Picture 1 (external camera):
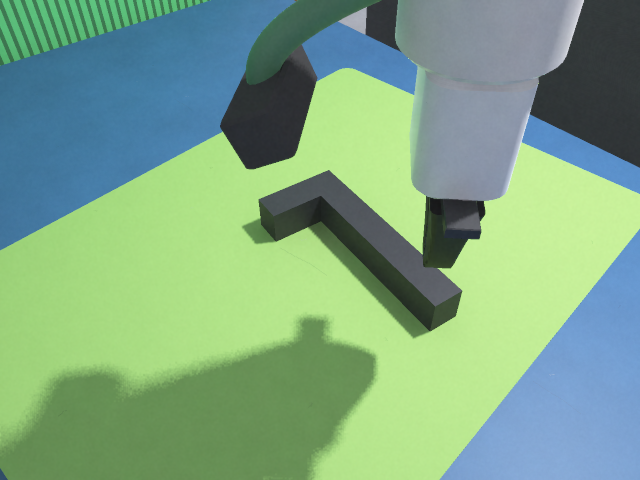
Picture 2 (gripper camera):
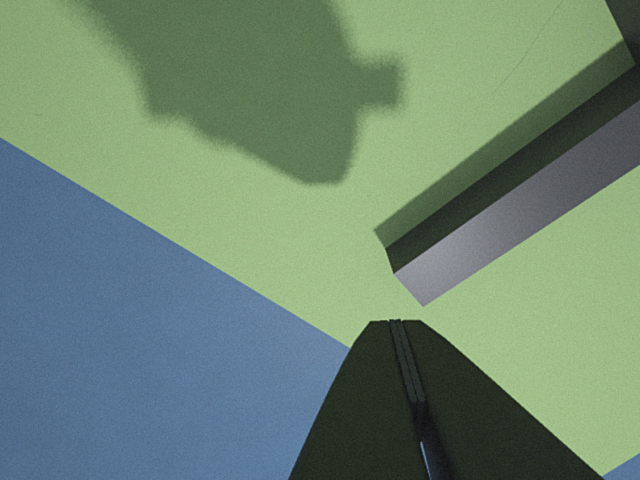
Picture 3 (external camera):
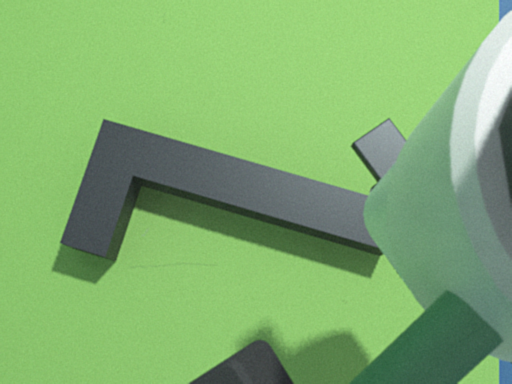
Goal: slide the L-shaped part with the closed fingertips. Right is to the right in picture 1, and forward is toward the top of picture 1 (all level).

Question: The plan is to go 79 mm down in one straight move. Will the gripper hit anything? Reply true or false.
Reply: true
